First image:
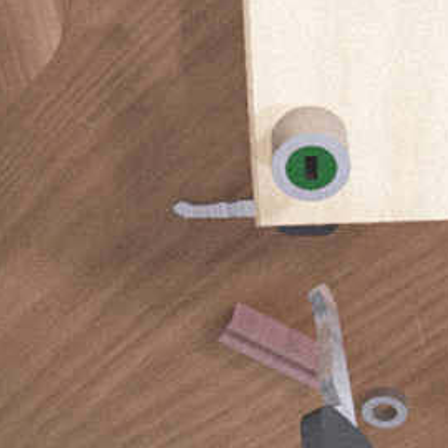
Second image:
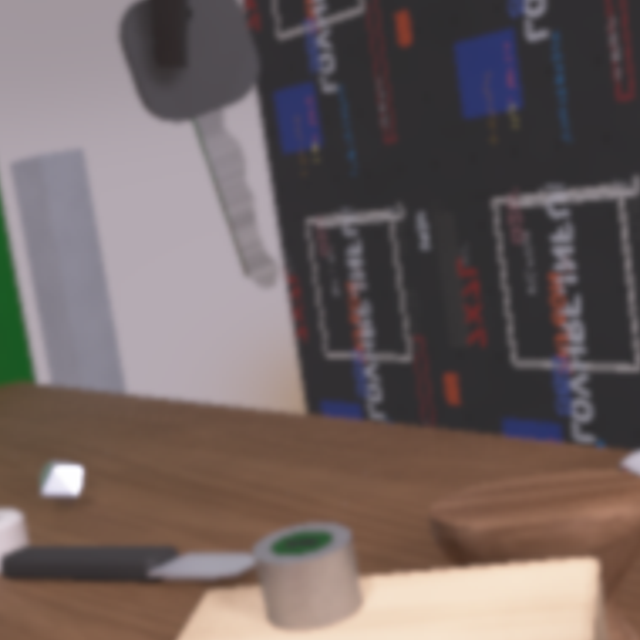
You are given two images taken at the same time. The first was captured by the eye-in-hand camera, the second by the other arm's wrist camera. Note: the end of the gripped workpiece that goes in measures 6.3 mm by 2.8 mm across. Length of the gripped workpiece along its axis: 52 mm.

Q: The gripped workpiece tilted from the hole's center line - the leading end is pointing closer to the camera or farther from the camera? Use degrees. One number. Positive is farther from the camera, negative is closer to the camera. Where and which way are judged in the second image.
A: +1
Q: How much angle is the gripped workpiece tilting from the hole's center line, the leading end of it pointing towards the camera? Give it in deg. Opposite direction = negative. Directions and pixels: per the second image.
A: -1
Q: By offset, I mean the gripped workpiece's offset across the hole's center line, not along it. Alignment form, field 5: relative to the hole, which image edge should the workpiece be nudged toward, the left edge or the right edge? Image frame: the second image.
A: Left edge
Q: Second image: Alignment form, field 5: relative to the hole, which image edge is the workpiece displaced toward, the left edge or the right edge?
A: Right edge
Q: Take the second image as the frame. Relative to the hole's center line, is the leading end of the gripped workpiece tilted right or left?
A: right
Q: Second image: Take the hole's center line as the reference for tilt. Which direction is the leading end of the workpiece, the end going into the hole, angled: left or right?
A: right
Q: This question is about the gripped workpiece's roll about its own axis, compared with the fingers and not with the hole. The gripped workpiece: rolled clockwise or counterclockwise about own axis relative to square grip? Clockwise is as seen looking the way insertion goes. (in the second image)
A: counterclockwise
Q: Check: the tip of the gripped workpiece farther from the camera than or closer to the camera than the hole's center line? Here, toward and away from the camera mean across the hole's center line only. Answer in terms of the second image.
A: closer
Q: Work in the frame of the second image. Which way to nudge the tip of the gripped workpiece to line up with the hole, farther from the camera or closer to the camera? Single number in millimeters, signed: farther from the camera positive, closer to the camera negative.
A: +1.0
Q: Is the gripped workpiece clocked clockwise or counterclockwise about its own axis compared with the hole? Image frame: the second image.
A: counterclockwise
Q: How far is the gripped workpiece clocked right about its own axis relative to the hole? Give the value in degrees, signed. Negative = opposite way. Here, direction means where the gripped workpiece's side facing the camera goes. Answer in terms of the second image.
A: +31
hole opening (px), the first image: [311, 168]
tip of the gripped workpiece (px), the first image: [320, 289]
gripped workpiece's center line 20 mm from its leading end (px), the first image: [332, 371]
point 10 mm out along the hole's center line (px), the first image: [312, 191]
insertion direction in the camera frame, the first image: [-0.07, -0.54, 0.84]
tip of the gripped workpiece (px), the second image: [268, 286]
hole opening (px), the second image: [301, 543]
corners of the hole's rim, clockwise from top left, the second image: [286, 541], [320, 538], [317, 544], [283, 547]
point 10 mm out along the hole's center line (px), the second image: [291, 493]
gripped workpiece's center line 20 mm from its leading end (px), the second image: [232, 177]
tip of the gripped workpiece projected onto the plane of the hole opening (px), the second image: [318, 541]
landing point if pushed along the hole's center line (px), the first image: [311, 156]
